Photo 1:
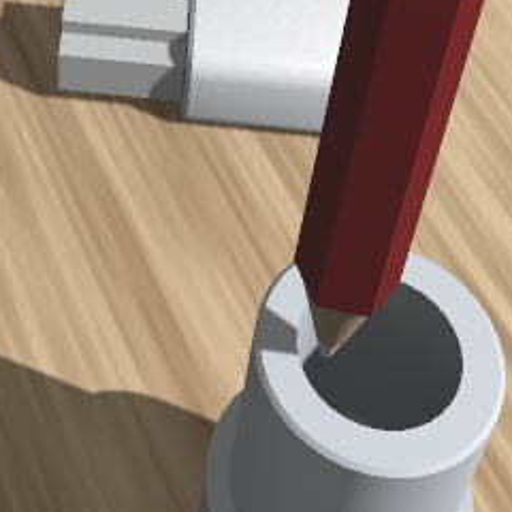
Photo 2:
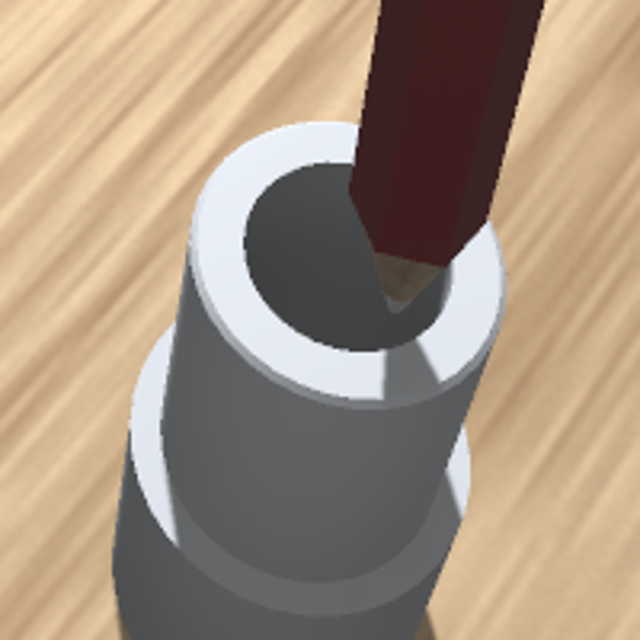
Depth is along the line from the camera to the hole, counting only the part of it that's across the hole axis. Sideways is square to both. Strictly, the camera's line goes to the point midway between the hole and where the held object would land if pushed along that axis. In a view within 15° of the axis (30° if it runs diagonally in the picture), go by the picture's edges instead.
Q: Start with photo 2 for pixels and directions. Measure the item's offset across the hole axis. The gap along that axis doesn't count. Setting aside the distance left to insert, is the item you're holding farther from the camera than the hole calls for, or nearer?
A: Nearer
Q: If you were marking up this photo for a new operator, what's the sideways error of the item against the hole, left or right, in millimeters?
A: Right, 3.3 mm
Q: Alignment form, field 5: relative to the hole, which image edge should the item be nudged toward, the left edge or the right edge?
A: Left edge
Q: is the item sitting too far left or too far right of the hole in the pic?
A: too far right
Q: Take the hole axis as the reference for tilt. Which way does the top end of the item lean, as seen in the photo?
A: Left
